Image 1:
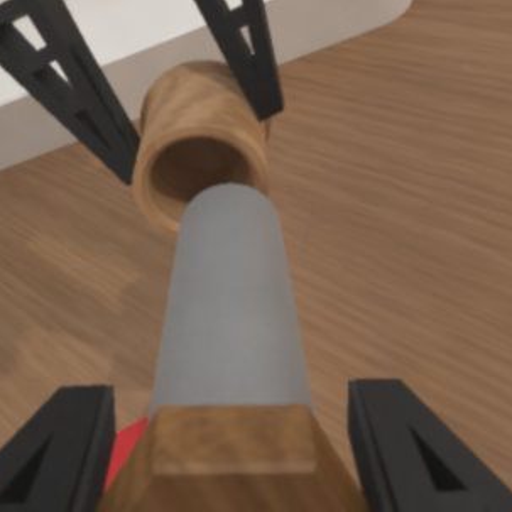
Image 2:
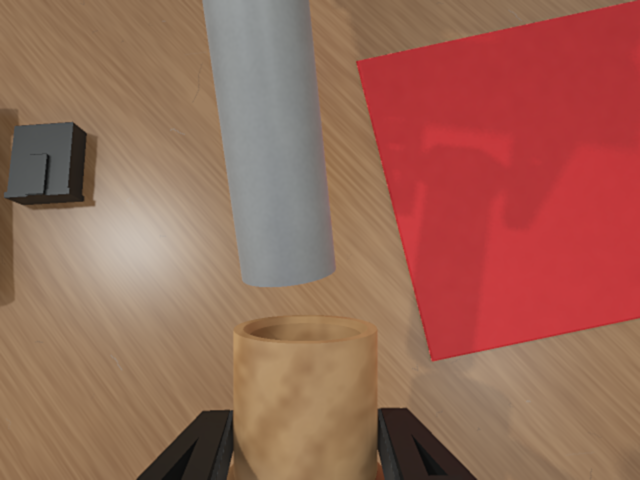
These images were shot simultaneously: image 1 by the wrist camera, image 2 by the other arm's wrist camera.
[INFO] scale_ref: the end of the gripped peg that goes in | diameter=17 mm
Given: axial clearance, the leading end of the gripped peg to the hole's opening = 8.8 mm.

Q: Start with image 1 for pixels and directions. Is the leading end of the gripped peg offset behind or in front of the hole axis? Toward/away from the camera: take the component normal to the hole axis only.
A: Behind
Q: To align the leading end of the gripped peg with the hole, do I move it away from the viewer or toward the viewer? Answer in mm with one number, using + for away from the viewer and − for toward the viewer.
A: -3.2
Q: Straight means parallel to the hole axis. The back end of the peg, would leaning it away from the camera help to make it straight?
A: Yes
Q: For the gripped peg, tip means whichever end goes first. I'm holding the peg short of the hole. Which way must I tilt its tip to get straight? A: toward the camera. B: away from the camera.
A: A
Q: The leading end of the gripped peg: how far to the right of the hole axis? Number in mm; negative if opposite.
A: 5.4
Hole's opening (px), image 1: (200, 187)
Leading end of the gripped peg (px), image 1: (230, 231)
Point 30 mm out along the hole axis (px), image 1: (192, 299)
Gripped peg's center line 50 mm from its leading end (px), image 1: (231, 421)
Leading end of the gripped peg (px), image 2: (289, 272)
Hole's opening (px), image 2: (305, 326)
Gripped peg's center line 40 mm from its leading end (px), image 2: (260, 37)
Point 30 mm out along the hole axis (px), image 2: (305, 149)
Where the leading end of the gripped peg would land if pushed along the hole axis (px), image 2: (289, 321)
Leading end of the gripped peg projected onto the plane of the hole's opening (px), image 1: (230, 203)
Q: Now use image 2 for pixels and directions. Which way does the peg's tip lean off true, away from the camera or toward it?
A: Away
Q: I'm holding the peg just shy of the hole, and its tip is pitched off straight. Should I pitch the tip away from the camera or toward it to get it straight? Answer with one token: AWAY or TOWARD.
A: TOWARD
